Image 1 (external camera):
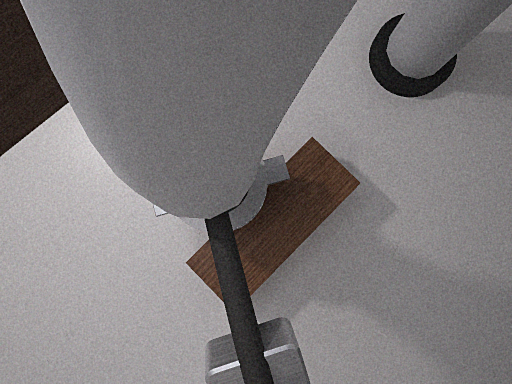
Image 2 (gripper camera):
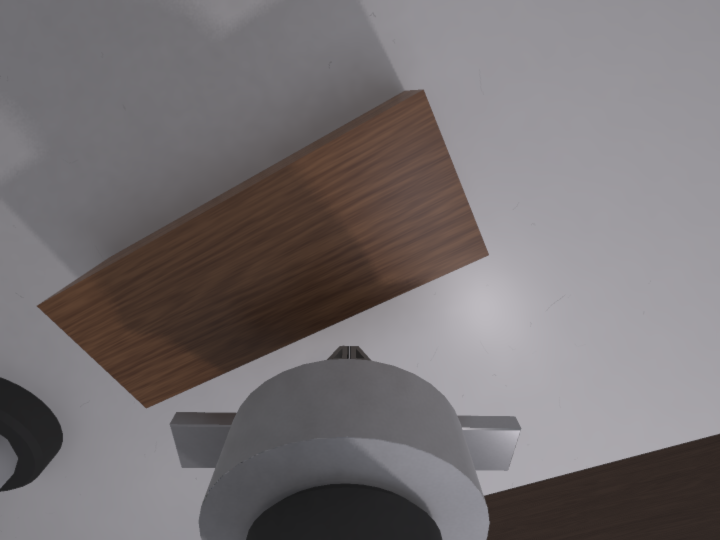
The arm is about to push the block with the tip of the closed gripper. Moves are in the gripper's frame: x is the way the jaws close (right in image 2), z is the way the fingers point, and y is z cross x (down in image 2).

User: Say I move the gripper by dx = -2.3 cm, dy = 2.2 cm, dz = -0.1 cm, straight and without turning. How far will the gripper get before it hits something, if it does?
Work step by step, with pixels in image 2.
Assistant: Path of the gripper's tip: (349, 354) to (300, 392)
Height above the table: 4.1 cm to 4.2 cm
Nothing is in the way.
Answer: All the way

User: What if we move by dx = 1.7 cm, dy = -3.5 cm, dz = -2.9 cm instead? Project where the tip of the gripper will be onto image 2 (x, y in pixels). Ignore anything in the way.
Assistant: (399, 329)

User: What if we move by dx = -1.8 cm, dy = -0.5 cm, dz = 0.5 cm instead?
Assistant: (310, 338)

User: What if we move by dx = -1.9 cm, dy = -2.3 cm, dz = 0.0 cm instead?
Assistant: (305, 311)

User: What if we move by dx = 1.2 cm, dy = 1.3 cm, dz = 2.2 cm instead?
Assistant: (371, 348)

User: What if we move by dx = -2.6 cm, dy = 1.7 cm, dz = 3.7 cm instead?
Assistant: (304, 336)

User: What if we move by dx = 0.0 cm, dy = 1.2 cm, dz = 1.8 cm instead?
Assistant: (348, 350)

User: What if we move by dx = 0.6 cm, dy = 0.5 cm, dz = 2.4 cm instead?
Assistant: (360, 332)

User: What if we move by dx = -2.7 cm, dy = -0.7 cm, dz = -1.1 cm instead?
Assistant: (284, 358)
